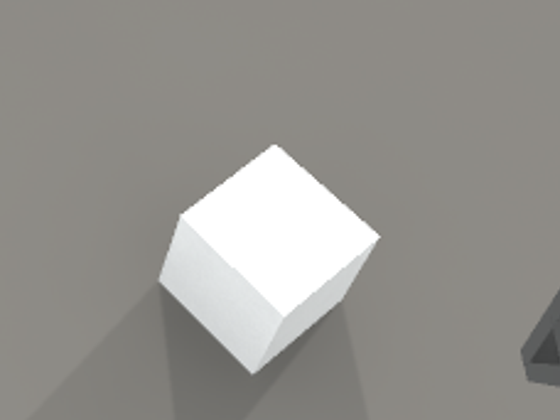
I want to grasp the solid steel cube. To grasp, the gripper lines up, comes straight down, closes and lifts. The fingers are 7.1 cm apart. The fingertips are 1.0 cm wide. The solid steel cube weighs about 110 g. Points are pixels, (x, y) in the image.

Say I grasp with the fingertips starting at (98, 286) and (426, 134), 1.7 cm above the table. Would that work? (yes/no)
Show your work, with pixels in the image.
Way in: clear.
The fingers overlap it by 0.7 cm from their tips.
Width at the pads: 2.4 cm
Once gripped, the pads press on it head-on.
Weight: about 110 g
Center of mass: (264, 259), 0.7 cm horizontally from the middle of where it's gripped
The pads can hold that.
Answer: yes
